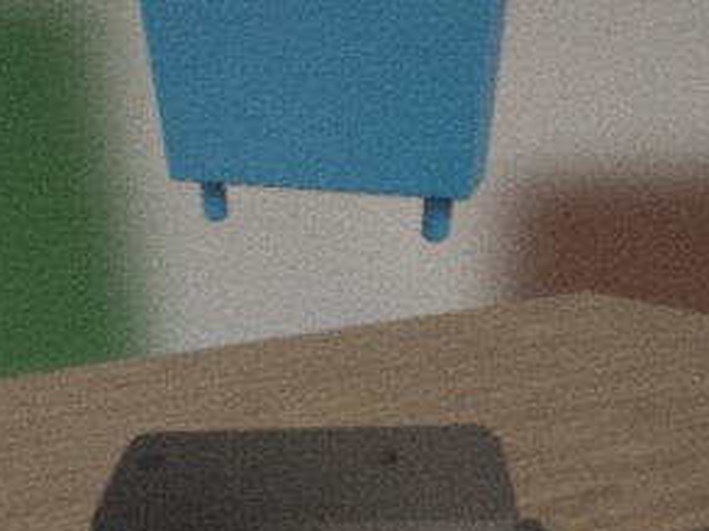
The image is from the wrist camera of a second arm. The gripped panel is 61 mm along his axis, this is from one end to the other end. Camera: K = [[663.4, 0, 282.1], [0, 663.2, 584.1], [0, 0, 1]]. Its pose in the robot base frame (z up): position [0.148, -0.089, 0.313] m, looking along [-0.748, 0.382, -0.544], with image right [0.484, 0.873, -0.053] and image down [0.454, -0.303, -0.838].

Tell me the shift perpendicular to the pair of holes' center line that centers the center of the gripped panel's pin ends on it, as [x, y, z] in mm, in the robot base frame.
[14.9, -21.1, -4.8]

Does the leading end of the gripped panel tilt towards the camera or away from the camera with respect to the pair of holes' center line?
Away

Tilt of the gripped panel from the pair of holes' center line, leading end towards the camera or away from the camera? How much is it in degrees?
Away, 2°

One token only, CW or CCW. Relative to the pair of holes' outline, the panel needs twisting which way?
CCW

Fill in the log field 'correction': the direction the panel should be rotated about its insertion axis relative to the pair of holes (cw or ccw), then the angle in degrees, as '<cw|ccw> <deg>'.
ccw 21

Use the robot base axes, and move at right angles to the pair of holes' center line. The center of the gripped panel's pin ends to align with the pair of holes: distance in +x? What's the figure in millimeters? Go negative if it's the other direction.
14.9

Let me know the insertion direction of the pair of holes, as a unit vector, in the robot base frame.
[-0.15, 0.12, -0.98]

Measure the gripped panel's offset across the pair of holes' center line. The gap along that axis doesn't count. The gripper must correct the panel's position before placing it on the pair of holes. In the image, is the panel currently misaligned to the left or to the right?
To the right

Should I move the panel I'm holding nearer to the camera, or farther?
I should move it nearer.

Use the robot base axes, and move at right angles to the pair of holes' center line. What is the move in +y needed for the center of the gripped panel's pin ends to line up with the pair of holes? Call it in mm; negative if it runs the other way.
-21.1
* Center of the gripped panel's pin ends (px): (319, 228)
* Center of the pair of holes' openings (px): (263, 460)
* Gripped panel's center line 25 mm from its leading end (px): (313, 19)
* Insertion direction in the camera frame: [0.09, 0.72, 0.69]
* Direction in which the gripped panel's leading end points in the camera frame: [0.07, 0.69, 0.72]
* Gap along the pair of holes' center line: 26.1 mm
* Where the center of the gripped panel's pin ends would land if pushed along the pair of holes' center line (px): (325, 383)
